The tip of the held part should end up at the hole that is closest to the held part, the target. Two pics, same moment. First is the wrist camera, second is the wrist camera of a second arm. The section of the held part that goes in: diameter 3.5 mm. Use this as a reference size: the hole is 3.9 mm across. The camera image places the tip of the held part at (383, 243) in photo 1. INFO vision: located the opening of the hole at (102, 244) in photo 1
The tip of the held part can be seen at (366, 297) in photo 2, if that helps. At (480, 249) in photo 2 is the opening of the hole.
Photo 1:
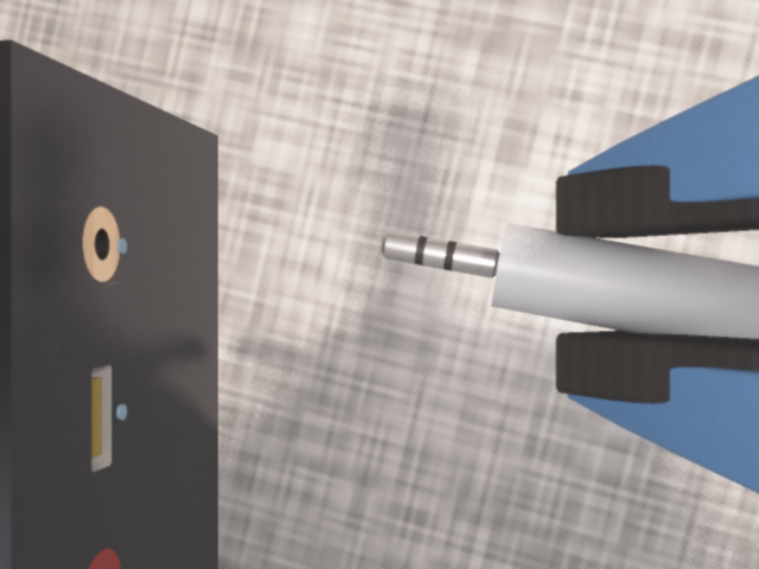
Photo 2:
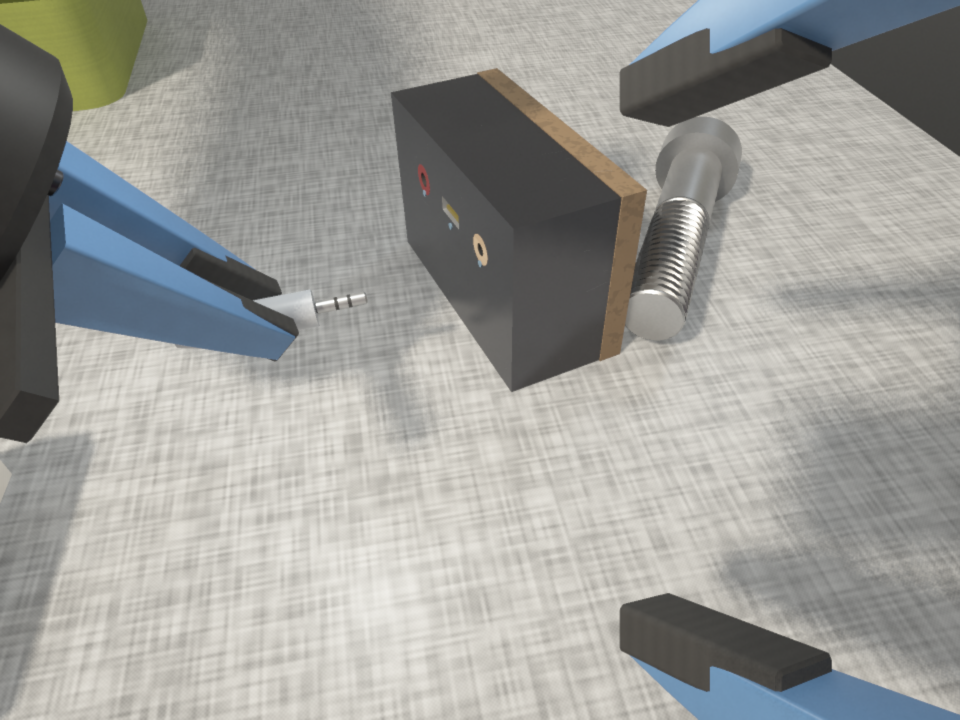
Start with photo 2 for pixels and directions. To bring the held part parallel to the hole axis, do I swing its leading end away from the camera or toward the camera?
Away

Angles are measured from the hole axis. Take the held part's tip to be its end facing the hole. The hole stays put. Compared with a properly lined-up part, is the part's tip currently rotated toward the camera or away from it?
The tip is rotated 9° toward the camera.

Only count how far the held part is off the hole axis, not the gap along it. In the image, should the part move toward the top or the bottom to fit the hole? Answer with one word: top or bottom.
top

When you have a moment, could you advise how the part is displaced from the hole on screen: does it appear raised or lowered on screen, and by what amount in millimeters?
Lowered, 3.6 mm

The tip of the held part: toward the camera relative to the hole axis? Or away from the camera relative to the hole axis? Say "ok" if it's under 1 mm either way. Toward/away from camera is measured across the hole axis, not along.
Away

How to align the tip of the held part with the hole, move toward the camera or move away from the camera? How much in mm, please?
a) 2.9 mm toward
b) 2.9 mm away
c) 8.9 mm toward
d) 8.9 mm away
a
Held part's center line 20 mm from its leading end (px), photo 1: (549, 273)
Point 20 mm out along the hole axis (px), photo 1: (259, 243)
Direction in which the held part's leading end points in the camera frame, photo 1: [-0.97, -0.18, 0.15]
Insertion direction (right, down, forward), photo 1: [-0.98, 0.00, 0.18]
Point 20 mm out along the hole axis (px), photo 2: (413, 269)
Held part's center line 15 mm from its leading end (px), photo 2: (311, 308)
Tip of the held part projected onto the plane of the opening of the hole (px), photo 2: (480, 263)
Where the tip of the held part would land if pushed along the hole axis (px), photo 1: (119, 246)

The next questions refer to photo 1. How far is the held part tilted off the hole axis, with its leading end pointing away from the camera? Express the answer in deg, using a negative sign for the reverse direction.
-1
